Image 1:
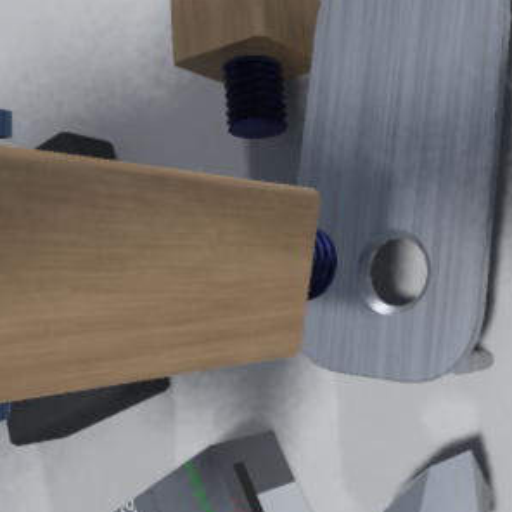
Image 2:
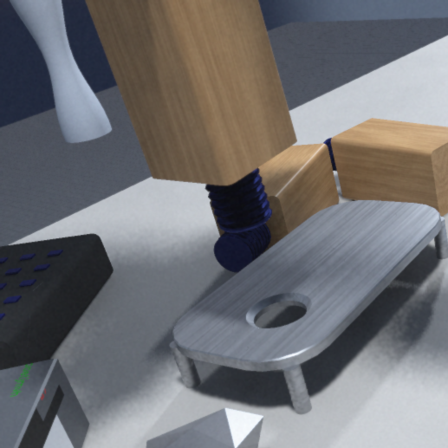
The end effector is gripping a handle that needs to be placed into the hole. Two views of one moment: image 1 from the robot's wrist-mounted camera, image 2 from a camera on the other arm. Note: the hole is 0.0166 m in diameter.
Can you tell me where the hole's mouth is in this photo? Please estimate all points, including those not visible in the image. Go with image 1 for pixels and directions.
[392, 271]
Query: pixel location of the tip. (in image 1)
[306, 262]
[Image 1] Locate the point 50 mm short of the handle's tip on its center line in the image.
[97, 262]
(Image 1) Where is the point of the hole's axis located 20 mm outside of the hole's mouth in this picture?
[345, 268]
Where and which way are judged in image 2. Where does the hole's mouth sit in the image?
[278, 309]
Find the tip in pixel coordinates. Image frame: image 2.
[246, 220]
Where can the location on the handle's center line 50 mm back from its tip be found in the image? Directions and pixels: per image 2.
[187, 43]
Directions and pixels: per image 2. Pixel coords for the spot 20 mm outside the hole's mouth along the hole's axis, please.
[262, 251]
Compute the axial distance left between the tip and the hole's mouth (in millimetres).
30 mm
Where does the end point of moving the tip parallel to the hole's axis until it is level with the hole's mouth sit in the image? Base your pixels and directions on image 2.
[271, 307]
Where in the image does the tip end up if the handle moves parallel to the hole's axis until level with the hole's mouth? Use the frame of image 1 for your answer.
[381, 268]
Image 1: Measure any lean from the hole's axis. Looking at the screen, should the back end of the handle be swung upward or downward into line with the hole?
upward
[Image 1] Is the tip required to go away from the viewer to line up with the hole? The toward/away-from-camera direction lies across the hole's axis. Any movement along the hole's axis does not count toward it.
no
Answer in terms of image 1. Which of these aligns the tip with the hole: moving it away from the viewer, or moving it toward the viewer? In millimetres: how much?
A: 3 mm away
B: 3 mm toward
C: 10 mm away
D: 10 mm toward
B
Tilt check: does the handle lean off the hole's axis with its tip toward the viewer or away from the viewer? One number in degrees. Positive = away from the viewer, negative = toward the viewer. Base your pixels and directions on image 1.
0
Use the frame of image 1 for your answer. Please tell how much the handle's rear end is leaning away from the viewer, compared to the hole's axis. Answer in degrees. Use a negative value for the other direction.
0
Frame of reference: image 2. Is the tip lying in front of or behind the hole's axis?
behind
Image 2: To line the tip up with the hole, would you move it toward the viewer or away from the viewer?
toward
